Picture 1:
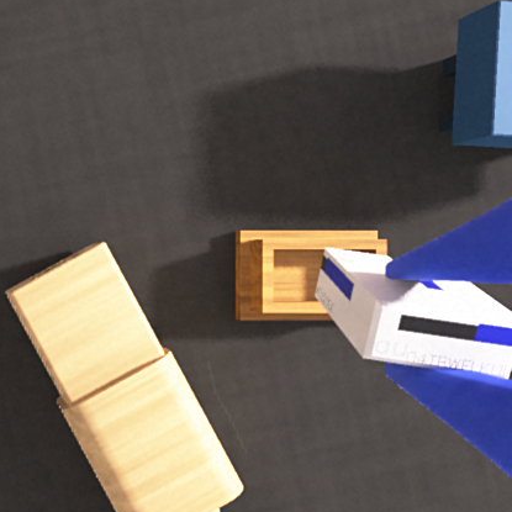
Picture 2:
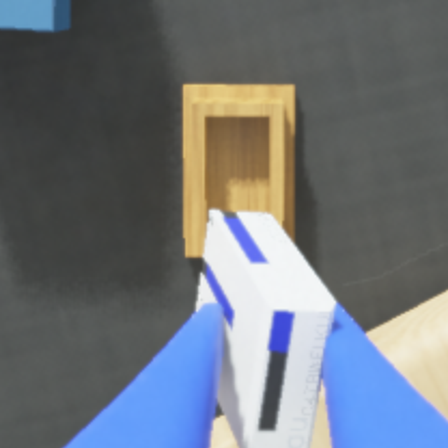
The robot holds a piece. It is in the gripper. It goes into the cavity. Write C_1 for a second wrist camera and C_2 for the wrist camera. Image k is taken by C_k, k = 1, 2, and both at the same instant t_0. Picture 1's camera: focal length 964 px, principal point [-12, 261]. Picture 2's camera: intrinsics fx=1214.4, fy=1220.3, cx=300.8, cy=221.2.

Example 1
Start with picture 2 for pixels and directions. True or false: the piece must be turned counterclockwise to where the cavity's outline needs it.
True
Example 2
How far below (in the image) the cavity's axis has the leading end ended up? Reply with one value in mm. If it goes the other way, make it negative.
6.7
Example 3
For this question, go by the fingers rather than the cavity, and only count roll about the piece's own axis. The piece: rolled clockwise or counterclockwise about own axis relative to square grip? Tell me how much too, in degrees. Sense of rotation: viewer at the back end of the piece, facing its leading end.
Clockwise, 9°
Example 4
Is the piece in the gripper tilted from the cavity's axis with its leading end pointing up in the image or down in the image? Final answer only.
Up
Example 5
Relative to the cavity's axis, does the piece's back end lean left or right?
Right
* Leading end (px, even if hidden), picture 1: [377, 279]
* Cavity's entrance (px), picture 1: [324, 275]
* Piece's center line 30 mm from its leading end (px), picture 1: [440, 338]
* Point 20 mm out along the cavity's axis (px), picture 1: [367, 277]
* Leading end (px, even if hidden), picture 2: [229, 276]
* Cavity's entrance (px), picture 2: [237, 180]
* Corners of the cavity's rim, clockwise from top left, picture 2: [204, 115], [270, 116], [270, 244], [205, 244]
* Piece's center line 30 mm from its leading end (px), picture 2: [286, 375]
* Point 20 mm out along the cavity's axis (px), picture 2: [233, 202]
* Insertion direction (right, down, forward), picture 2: [-0.02, -0.19, 0.98]
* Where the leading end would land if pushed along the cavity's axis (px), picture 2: [237, 220]
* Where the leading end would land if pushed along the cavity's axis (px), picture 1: [292, 275]
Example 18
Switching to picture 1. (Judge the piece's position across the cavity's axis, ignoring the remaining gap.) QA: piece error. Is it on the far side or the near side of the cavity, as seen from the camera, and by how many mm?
Near side, 6.7 mm
